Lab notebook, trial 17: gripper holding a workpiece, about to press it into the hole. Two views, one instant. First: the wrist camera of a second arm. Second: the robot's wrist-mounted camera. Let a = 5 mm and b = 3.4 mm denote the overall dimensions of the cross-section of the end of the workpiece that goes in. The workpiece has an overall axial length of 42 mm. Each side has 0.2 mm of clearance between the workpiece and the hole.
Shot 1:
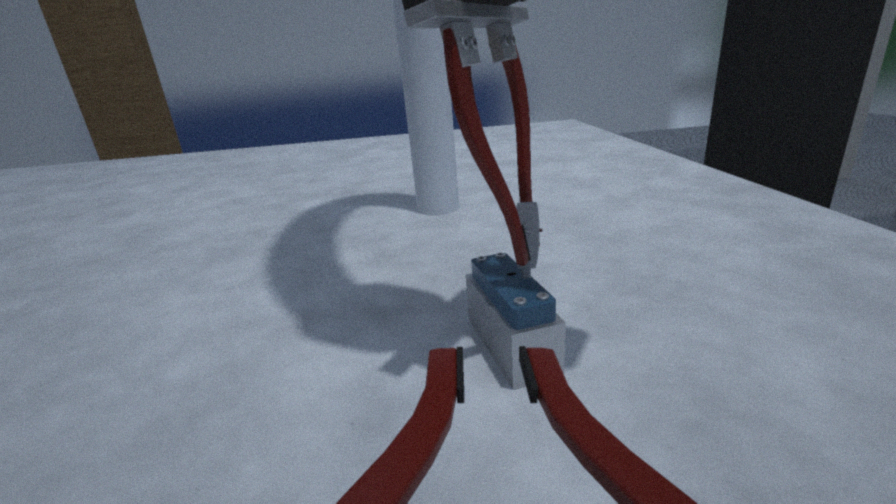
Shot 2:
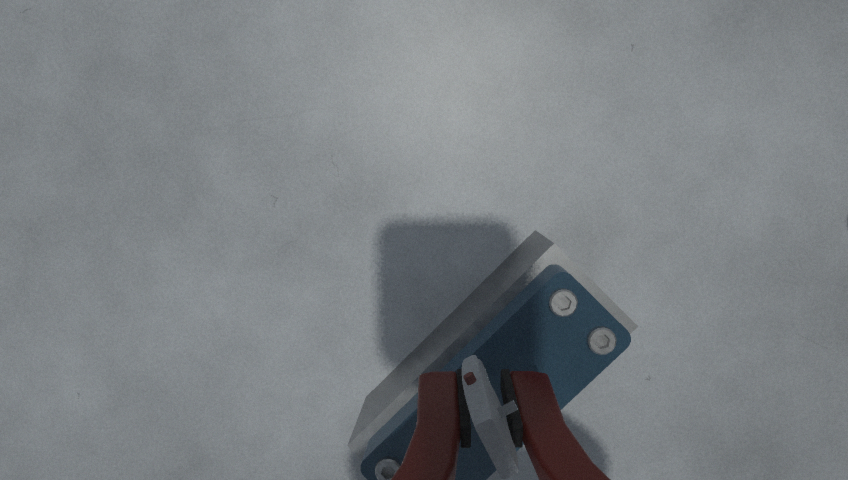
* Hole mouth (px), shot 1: (511, 274)
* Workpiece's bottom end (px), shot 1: (526, 276)
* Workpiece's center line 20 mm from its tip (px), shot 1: (526, 243)
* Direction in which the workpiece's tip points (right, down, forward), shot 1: [0.07, 0.90, 0.43]
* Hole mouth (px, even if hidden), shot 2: (472, 407)
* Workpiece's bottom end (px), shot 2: (477, 368)
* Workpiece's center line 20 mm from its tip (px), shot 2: (484, 399)
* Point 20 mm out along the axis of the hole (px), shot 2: (475, 448)
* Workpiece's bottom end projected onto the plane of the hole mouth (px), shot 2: (477, 368)
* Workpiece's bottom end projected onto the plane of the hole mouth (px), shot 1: (526, 277)
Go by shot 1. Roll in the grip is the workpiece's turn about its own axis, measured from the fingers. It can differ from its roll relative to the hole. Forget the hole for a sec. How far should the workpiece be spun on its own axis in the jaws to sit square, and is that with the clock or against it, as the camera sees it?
26.9 degrees with the clock
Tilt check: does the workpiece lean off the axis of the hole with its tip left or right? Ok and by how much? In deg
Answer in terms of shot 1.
1.0° left
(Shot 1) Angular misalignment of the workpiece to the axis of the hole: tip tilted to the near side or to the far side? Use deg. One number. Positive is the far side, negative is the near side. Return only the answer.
+2.3
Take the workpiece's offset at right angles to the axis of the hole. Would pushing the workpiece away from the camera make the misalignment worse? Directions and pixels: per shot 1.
No
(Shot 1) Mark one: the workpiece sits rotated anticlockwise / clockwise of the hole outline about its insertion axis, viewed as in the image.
clockwise
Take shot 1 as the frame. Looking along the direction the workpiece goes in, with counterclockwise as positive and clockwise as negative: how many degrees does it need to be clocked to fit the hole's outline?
18.3°
